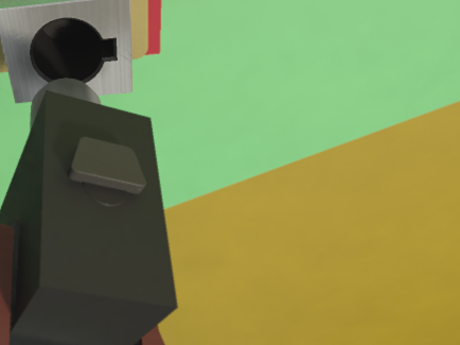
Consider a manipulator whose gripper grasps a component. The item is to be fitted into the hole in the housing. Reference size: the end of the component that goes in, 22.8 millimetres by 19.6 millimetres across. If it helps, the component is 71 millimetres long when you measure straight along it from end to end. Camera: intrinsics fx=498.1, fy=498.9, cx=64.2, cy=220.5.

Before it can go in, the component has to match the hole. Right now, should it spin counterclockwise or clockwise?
counterclockwise

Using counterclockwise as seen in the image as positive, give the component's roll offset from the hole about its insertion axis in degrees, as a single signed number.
-25

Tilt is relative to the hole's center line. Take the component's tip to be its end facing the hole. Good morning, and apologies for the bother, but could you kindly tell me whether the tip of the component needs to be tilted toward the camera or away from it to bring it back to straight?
Away

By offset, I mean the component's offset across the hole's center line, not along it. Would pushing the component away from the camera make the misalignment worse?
Yes
